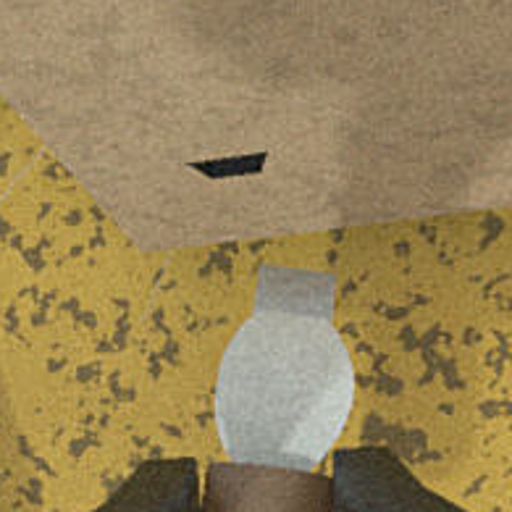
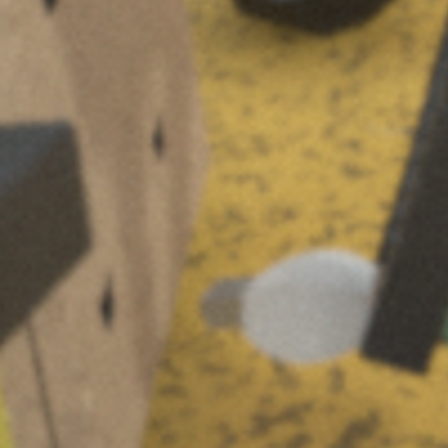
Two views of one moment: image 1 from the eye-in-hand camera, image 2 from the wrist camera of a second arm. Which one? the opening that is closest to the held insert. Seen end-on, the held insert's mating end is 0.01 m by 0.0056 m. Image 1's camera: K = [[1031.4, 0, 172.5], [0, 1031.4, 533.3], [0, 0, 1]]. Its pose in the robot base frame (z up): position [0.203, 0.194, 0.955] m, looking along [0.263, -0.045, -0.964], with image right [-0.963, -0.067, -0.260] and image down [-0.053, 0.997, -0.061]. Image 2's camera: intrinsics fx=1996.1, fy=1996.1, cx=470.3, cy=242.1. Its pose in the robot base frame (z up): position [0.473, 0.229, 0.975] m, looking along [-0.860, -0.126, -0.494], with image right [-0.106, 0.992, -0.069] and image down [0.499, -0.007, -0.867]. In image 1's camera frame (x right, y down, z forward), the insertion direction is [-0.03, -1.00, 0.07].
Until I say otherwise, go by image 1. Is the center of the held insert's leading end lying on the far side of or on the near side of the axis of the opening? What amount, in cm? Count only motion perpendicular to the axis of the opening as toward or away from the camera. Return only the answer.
0.40 cm to the far side
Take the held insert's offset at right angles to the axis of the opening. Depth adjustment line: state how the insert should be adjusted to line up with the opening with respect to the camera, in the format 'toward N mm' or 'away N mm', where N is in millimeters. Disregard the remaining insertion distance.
toward 4.0 mm
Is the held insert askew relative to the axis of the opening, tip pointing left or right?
right
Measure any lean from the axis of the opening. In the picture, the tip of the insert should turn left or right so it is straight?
left
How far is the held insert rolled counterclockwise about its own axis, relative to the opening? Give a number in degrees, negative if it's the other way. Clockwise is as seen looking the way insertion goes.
-14
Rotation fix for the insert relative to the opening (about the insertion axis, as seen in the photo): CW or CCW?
CCW
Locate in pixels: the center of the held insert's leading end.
(296, 275)
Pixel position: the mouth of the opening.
(231, 167)
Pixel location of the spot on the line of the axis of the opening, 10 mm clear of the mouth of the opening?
(234, 242)
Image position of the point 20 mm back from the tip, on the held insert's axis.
(277, 424)
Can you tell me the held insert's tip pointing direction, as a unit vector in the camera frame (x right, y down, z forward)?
[0.13, -0.99, 0.06]
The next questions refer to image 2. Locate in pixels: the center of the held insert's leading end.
(211, 305)
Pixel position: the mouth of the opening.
(108, 306)
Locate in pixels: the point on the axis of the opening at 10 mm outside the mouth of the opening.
(176, 302)
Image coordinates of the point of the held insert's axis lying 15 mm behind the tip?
(307, 305)
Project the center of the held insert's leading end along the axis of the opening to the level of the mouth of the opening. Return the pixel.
(121, 311)
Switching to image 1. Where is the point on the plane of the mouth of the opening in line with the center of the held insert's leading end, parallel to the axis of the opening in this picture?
(291, 175)
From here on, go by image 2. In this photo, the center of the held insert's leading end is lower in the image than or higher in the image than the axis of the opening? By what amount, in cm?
0.08 cm lower
